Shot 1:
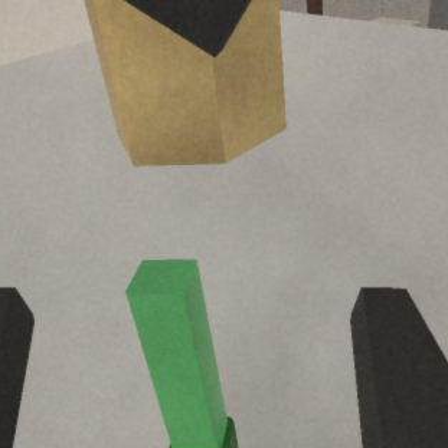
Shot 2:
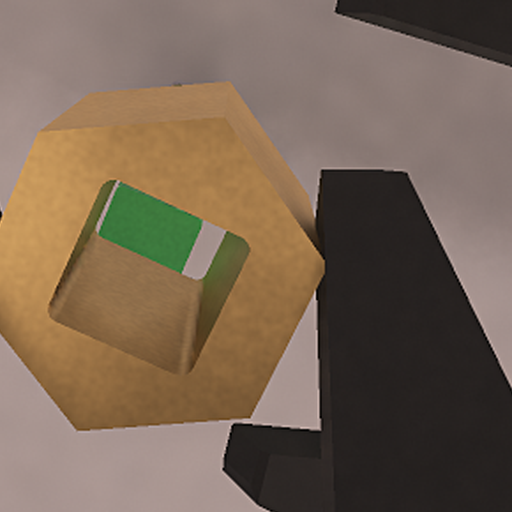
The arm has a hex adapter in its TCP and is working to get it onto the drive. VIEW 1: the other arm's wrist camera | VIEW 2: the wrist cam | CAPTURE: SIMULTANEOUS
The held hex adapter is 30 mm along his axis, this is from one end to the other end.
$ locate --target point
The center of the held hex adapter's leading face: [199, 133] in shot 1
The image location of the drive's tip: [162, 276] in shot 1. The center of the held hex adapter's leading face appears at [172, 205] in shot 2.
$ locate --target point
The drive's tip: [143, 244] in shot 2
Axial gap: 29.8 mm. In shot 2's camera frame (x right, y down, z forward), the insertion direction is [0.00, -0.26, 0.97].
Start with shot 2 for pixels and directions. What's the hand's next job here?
Move the hex adapter 6.1 mm left and 11.7 mm down in the image. Then push it straight on.
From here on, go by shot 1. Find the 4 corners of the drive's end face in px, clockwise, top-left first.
[142, 259], [198, 259], [184, 294], [124, 293]
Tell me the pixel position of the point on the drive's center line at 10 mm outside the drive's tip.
[152, 234]
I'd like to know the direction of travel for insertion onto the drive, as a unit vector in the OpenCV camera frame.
[0.11, 0.76, 0.64]
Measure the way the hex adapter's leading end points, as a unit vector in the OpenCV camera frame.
[0.11, 0.76, 0.64]
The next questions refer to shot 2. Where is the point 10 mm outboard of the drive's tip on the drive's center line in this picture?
[136, 262]
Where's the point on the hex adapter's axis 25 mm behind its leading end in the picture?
[152, 264]
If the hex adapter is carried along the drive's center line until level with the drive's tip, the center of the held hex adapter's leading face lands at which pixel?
[186, 160]
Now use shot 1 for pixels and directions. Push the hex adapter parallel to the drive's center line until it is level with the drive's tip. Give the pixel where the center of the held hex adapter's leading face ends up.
[222, 278]
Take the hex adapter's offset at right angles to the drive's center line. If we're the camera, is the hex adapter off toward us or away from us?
toward us
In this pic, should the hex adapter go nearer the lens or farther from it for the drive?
Farther
